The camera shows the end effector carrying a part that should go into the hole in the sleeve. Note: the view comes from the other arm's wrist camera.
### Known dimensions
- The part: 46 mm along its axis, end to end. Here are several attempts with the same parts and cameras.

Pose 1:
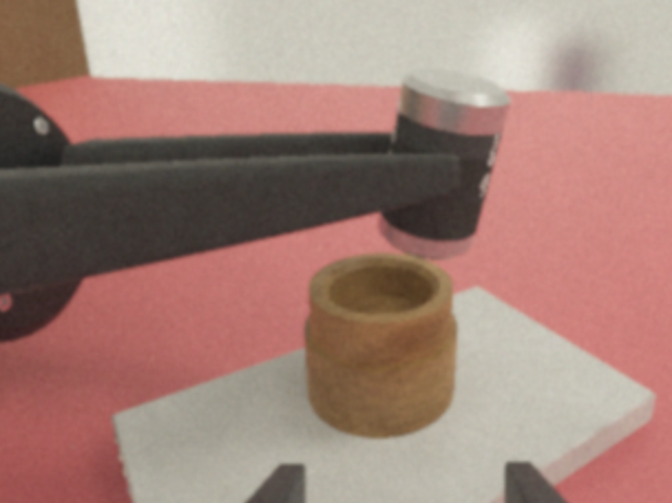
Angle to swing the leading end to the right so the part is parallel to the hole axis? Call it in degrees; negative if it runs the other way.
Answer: 9
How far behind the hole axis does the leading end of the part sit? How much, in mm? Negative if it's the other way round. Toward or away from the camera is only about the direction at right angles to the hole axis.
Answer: -1.5
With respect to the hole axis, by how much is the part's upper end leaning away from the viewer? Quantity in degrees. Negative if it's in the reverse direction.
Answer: -5

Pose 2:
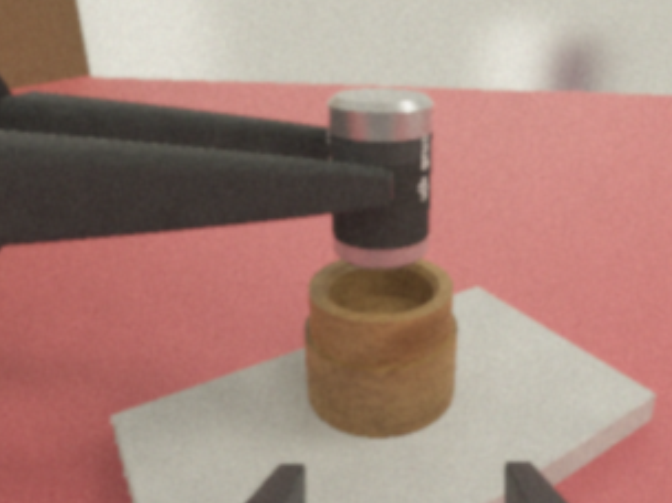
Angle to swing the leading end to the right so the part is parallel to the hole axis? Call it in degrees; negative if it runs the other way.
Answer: 0
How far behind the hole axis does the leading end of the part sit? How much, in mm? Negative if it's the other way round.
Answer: 0.0
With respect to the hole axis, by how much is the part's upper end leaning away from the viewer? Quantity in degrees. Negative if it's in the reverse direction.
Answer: 0

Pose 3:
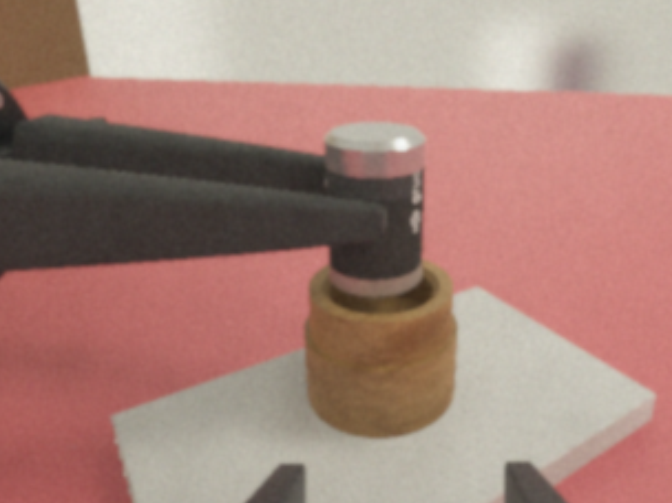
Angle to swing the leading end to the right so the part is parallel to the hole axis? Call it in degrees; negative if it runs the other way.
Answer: 0
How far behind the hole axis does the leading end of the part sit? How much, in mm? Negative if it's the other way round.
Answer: 2.6
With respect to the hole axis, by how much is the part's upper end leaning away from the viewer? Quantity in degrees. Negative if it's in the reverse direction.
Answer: 0

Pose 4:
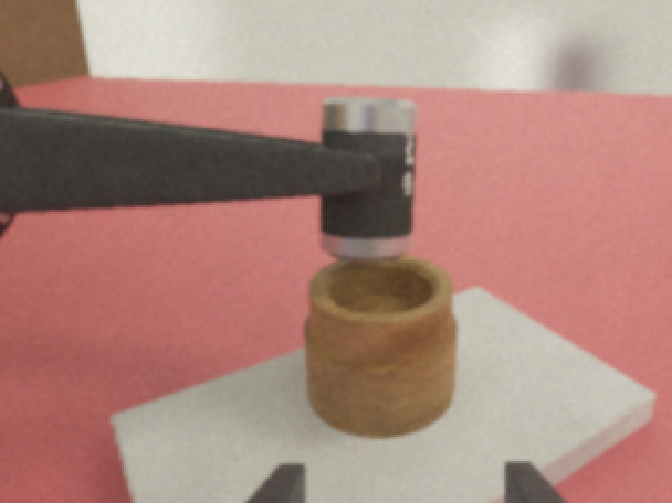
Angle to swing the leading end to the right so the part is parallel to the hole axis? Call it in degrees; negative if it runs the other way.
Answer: 2
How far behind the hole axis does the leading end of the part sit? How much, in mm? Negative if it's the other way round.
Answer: 5.5
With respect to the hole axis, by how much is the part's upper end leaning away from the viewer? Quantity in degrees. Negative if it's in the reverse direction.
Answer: 12

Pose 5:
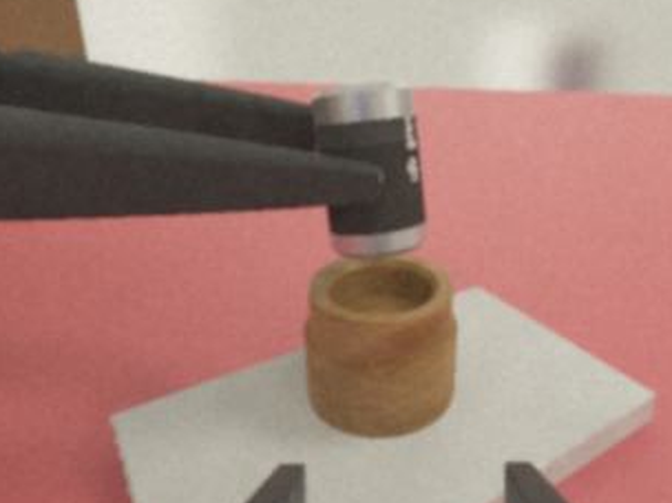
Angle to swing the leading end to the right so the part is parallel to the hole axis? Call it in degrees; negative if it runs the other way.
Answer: -6
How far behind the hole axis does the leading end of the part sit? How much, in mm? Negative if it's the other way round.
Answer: -2.2
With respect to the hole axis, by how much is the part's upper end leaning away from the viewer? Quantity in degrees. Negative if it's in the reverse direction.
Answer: 11

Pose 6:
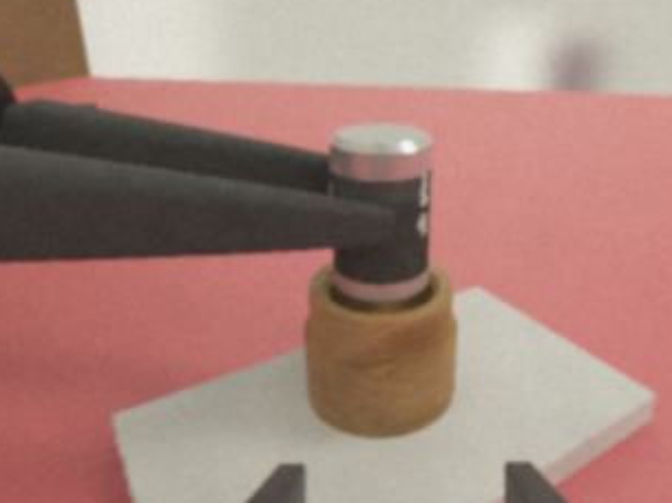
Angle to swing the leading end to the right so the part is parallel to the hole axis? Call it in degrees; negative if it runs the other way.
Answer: 0
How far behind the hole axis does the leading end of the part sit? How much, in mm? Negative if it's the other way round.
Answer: -0.1
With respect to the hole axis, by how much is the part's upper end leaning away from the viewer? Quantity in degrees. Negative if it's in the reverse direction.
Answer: 0

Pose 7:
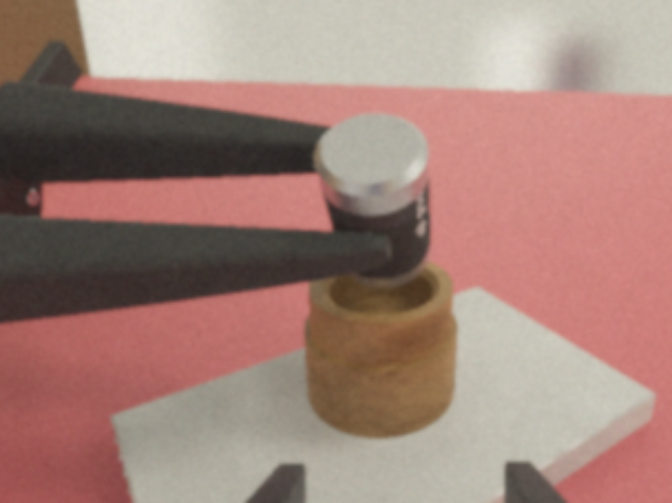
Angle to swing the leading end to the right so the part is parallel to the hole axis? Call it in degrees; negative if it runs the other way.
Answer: -5
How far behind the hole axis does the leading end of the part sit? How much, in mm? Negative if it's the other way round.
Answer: 7.2
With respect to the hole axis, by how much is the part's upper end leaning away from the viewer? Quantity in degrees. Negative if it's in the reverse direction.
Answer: -31

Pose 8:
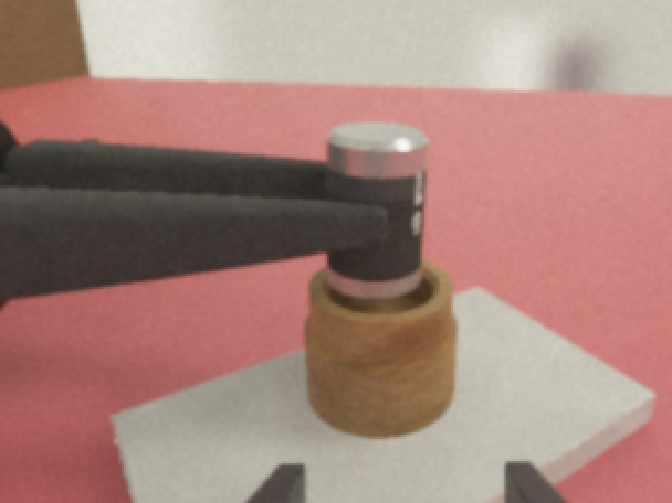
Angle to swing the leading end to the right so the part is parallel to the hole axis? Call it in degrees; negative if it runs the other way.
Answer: 2
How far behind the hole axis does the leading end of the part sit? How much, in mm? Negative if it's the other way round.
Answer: 0.5
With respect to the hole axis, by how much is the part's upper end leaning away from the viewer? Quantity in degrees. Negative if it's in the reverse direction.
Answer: 1
